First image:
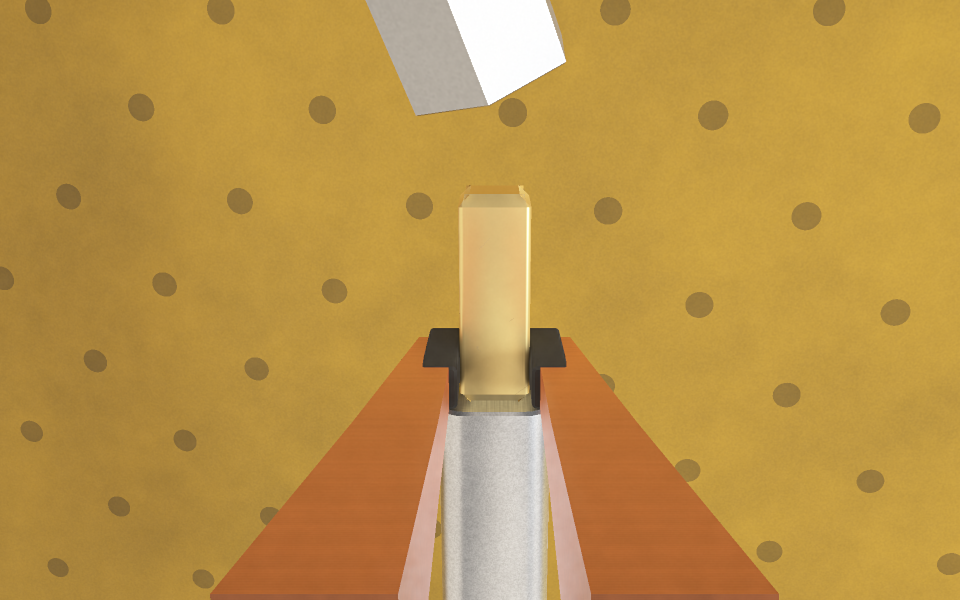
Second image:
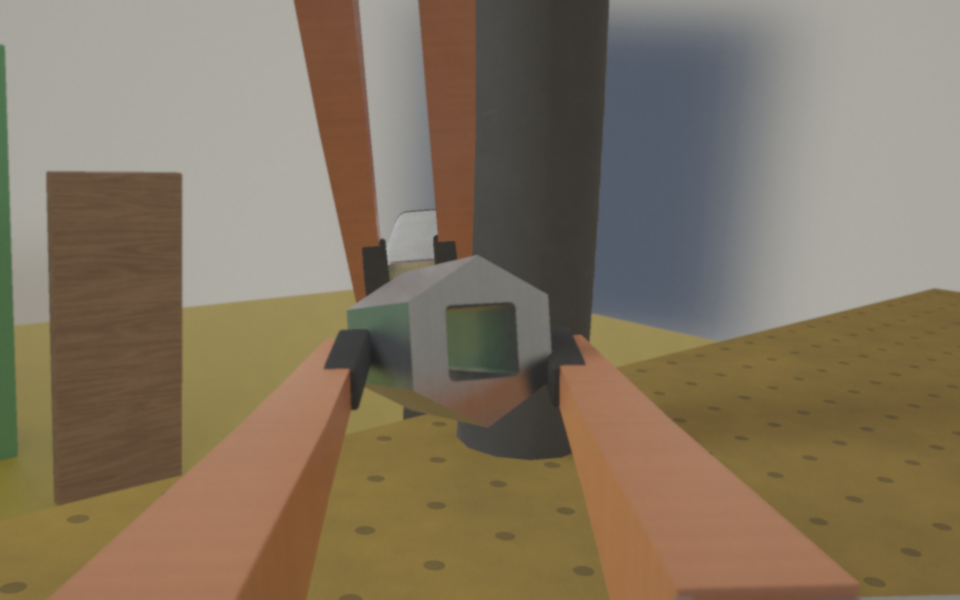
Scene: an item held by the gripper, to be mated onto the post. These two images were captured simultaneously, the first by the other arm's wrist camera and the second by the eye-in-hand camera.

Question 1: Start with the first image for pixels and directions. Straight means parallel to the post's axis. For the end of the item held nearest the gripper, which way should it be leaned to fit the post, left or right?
right
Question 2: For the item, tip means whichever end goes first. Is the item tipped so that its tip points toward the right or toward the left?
Its tip points toward the right.
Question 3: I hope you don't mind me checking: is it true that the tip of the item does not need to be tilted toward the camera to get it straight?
No
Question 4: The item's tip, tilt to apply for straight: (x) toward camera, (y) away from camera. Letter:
x
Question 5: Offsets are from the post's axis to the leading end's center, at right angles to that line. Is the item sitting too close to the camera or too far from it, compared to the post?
Too close
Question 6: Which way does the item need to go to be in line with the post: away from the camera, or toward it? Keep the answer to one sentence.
It needs to go away from the camera.
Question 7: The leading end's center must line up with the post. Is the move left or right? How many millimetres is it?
Right, 0.6 mm
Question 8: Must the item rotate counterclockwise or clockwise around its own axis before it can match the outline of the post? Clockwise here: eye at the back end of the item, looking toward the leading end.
Counterclockwise
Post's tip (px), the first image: [494, 189]
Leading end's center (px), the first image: [491, 75]
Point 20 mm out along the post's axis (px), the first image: [494, 74]
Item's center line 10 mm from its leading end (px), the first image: [469, 19]
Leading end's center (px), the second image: [406, 341]
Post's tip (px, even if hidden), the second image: [409, 333]
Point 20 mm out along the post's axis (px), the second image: [405, 358]
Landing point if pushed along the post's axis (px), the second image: [410, 318]
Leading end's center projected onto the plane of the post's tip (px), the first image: [491, 193]
